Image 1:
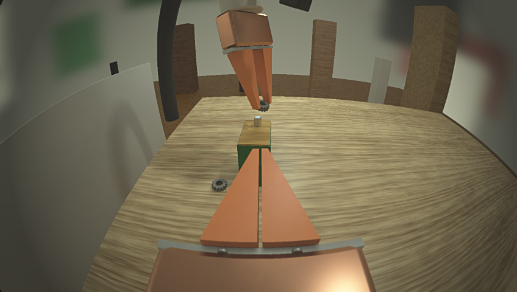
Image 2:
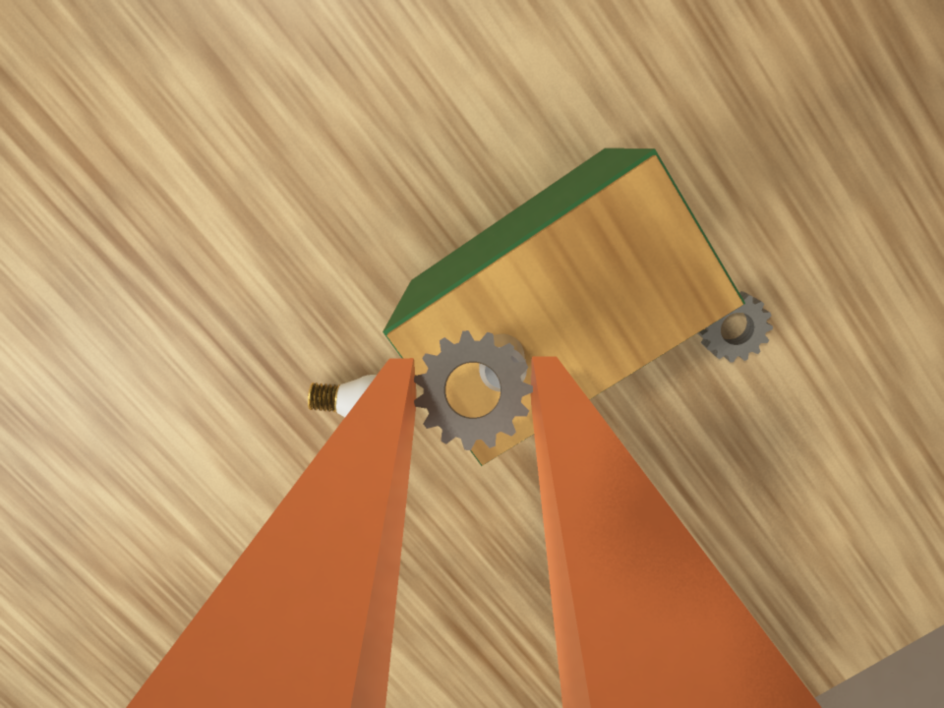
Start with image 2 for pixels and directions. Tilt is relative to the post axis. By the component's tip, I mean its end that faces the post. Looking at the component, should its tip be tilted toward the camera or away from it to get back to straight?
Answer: toward

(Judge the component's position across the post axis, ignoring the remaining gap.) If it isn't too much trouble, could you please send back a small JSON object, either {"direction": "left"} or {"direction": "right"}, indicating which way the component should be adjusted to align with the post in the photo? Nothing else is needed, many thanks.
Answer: {"direction": "right"}
